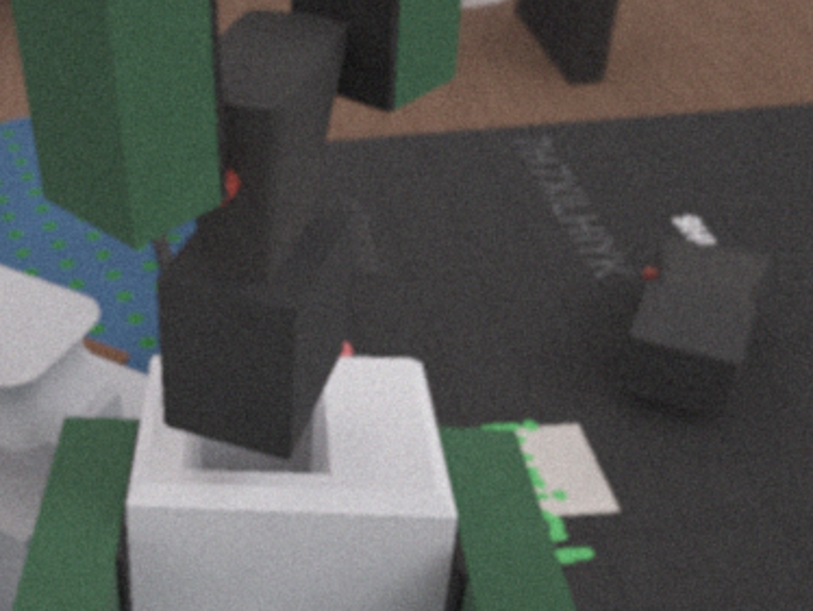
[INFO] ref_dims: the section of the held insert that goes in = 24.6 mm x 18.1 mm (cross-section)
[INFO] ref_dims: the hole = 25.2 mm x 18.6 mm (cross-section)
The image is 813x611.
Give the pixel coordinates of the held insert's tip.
(257, 391)
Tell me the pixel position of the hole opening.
(257, 414)
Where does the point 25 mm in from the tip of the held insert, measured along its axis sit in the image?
(259, 242)
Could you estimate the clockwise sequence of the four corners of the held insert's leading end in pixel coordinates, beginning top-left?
(230, 331), (339, 357), (288, 461), (168, 427)
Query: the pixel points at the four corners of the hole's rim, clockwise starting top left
(199, 367), (316, 369), (323, 469), (189, 465)
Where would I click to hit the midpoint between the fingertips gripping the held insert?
(262, 135)
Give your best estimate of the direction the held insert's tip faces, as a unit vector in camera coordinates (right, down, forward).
[0.05, 0.82, 0.57]
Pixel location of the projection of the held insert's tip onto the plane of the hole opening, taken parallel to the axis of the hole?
(256, 435)
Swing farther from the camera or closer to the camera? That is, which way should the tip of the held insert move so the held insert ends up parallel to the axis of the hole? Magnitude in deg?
6 deg closer
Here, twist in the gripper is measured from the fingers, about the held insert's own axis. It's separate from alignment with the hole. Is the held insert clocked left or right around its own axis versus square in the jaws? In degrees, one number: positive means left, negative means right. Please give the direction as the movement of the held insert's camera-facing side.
-24
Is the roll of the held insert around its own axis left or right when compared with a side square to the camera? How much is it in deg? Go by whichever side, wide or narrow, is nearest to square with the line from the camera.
19 deg left
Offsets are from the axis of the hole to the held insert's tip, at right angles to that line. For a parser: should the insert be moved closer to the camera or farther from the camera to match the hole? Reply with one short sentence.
It should be moved farther from the camera.
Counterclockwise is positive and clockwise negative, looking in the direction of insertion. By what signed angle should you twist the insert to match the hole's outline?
+20°
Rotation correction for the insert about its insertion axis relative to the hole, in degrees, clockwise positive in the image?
-20
